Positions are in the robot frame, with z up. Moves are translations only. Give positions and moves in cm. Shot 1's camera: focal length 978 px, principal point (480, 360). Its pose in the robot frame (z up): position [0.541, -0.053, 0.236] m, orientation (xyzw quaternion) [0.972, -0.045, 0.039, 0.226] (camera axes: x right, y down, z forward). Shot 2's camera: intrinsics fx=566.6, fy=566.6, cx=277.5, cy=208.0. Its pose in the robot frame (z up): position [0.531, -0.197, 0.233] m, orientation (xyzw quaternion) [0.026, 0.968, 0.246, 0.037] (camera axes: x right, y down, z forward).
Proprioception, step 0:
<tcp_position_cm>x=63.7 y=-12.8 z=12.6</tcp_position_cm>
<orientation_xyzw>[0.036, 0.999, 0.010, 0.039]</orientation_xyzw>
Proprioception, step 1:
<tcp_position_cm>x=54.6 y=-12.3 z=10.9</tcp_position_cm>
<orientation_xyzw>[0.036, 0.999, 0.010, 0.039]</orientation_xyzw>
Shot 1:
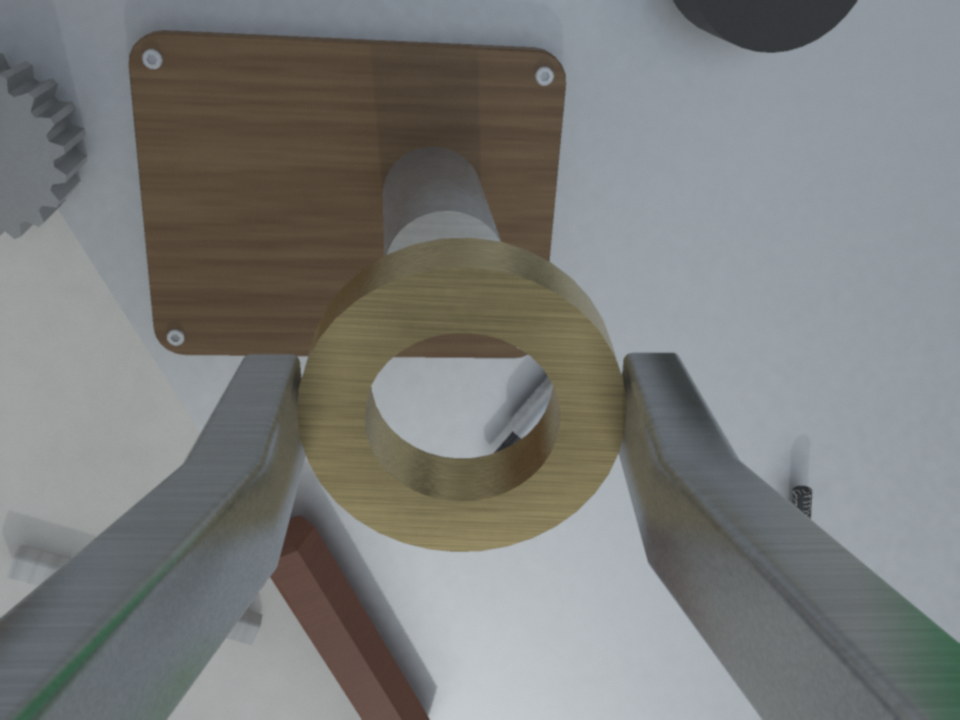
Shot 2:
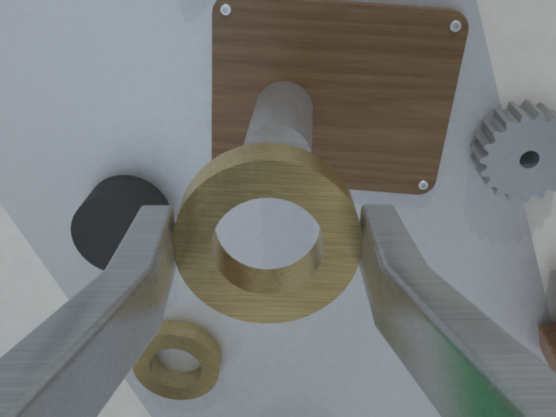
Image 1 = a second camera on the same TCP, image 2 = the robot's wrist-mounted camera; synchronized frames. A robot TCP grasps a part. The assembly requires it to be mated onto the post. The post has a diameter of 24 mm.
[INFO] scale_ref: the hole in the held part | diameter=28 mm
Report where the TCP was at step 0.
x=63.7 y=-12.8 z=12.6

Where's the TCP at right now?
x=54.6 y=-12.3 z=10.9

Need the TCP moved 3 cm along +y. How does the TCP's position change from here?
x=0.0 y=3.0 z=0.0
